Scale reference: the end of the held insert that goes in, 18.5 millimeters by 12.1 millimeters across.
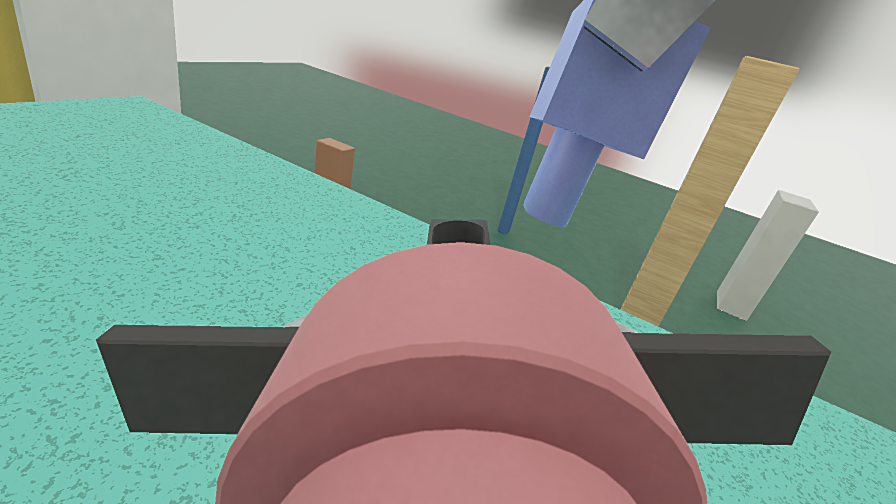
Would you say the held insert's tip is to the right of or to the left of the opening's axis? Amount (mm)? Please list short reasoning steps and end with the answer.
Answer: Leading end at (543, 215), opening at (458, 235)
Gap along the axis ≈ 5.0 mm
Pushed straight in, it lands at (541, 231)
Its miss has a component of 82.9 px right
Scale that way ≈ 3.58 px/mm
Offset = 82.9 / 3.58 = 23.2 mm
=> 23.2 mm right

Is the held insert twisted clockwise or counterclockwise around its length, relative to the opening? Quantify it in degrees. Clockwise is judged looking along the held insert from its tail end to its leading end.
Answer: 5° clockwise

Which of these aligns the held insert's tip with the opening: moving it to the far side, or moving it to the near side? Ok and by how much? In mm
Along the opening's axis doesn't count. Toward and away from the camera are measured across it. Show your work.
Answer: Leading end at (543, 215), opening at (458, 235)
Gap along the axis ≈ 5.0 mm
Pushed straight in, it lands at (541, 231)
Its miss has a component of 8.5 px to the far side
Scale that way ≈ 1.48 px/mm
Offset = 8.5 / 1.48 = 5.7 mm
=> 5.7 mm to the near side

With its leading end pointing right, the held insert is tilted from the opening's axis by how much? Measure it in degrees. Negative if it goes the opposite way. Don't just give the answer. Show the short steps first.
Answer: Leading end at (543, 215)
30 mm back along its center line: (591, 109)
If it were straight, that would be at (555, 103)
The difference has a component of 38.9 px right
At about 4.05 px/mm, that's 38.9 / 4.05 = 9.6 mm
Its tail end leans asin(9.6 / 30) = 19° that way, so its leading end points left
=> -19

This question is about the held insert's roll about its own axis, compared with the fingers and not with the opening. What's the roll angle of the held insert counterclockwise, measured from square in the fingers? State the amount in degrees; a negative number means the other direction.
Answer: +10

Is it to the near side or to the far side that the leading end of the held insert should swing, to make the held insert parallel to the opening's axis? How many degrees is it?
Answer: 10° to the far side
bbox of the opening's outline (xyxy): [431, 220, 485, 252]
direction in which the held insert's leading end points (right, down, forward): [-0.34, 0.88, 0.31]
